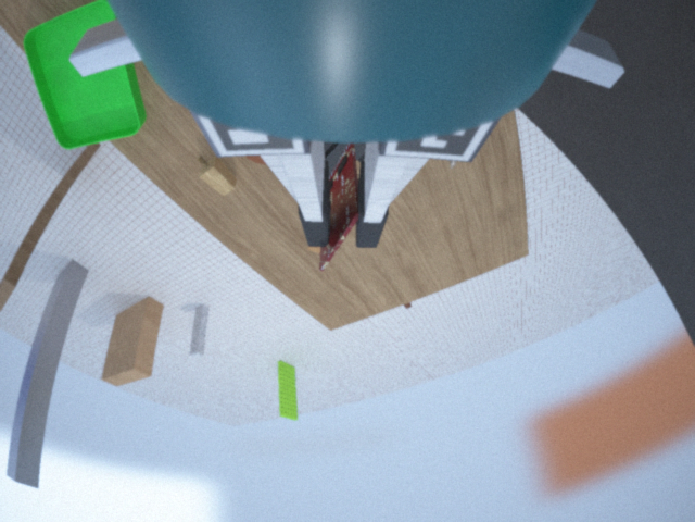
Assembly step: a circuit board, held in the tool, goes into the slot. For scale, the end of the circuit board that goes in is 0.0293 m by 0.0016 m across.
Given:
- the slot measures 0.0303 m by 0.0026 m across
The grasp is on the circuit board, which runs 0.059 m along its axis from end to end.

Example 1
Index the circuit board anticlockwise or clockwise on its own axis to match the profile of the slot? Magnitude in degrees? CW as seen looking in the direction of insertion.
13° clockwise
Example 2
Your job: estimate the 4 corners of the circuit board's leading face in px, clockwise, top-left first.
[350, 139], [353, 140], [326, 187], [323, 186]
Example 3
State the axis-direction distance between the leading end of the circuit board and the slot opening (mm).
21
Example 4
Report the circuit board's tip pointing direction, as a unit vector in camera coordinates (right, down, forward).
[-0.03, -0.70, 0.72]
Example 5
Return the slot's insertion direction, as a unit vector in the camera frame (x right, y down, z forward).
[0.00, -0.68, 0.73]
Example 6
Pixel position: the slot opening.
[341, 138]
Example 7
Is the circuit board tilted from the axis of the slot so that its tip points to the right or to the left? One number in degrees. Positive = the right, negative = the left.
-1
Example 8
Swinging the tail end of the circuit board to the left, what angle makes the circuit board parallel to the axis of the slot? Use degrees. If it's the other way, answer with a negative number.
1
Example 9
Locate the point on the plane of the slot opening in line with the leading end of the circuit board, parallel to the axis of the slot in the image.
[338, 147]
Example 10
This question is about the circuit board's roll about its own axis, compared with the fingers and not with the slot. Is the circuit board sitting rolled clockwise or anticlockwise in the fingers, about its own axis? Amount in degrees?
26° clockwise
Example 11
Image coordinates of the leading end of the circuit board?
[338, 164]
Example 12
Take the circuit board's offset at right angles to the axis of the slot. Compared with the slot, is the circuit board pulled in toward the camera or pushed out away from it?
Pushed out
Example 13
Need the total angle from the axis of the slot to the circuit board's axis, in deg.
2
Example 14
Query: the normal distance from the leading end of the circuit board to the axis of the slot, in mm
5
